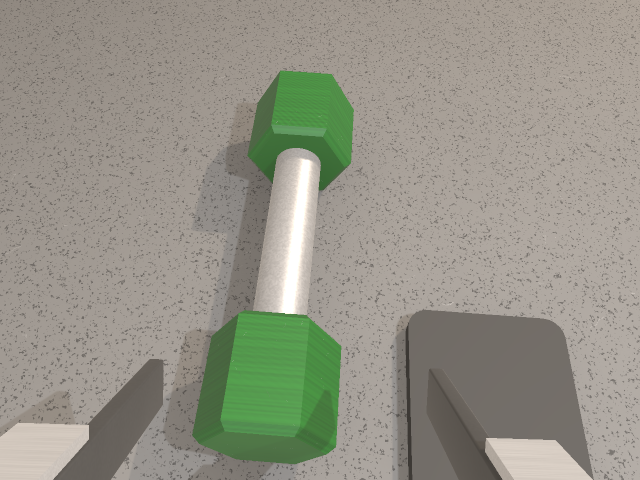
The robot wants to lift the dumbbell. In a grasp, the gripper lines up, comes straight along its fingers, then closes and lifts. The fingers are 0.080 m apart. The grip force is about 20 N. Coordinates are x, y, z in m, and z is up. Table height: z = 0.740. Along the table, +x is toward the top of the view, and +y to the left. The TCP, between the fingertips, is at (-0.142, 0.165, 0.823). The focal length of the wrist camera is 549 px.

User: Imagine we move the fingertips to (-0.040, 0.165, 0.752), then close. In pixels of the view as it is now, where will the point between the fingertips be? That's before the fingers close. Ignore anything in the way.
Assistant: (301, 240)

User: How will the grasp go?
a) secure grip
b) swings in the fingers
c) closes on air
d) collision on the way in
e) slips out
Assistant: a

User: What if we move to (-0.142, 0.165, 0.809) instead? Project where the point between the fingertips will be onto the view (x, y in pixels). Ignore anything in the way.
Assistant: (296, 401)

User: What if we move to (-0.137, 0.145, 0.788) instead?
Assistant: (352, 407)

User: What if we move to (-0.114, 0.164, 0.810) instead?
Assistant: (302, 320)

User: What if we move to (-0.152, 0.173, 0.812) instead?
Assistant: (269, 429)
